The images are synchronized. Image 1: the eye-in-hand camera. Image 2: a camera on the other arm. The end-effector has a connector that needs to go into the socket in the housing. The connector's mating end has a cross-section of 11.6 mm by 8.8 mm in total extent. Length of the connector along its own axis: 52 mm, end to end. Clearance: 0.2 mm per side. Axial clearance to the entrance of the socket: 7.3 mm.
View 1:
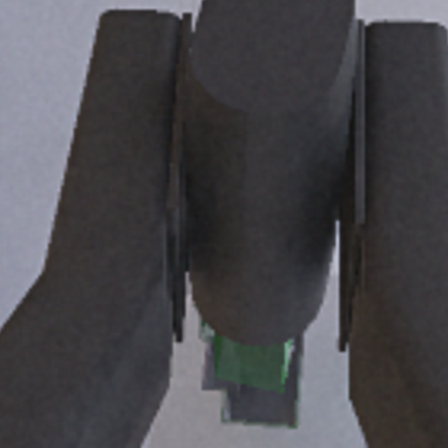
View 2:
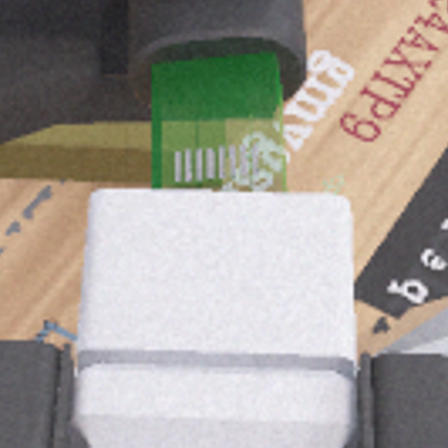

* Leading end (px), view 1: (261,330)
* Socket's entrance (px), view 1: (264,365)
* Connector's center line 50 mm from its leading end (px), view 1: (272,42)
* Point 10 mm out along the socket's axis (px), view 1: (261,318)
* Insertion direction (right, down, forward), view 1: [0.07, 0.66, 0.75]
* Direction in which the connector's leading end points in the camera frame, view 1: [0.02, 0.63, 0.78]
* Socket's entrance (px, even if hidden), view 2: (217,269)
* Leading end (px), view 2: (221,205)
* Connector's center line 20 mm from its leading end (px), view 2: (216,39)
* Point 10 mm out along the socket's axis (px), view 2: (220,181)
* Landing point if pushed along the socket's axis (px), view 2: (219,270)
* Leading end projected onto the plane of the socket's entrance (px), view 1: (263,364)
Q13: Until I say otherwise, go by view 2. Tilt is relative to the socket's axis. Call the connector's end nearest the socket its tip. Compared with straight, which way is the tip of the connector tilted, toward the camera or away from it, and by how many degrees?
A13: Away from the camera, 3°
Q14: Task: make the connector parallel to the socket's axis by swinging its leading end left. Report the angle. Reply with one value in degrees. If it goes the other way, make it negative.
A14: 2
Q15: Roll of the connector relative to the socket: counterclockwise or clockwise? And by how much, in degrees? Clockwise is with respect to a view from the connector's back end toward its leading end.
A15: Clockwise, 8°
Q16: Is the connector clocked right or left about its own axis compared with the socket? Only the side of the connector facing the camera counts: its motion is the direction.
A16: Left
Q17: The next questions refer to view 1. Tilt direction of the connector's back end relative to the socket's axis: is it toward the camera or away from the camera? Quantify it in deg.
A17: Toward, 3°
